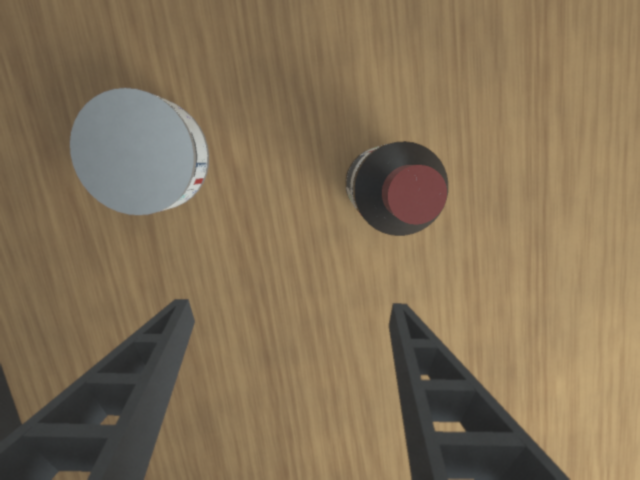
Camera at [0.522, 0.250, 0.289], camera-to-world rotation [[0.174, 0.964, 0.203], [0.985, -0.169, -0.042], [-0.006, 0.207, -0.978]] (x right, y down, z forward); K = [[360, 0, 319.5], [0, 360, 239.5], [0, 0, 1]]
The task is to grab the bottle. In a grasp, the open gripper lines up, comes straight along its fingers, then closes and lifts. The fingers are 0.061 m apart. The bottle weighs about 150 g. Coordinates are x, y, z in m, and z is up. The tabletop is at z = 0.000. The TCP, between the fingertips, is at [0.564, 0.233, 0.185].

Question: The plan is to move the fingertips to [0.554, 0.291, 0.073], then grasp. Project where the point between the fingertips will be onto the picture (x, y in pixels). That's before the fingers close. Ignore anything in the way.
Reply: [398, 206]

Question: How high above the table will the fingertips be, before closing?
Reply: 0.073 m

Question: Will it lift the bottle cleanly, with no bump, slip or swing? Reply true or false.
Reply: true

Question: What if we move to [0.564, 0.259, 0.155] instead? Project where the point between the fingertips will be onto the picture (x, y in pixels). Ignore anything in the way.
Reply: [363, 270]

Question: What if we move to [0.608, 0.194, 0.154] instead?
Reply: [225, 393]

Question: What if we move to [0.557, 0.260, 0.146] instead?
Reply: [362, 246]

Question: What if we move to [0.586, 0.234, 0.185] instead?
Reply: [308, 373]

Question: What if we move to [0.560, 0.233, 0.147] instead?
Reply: [297, 264]

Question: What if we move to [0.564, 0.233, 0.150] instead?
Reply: [298, 276]
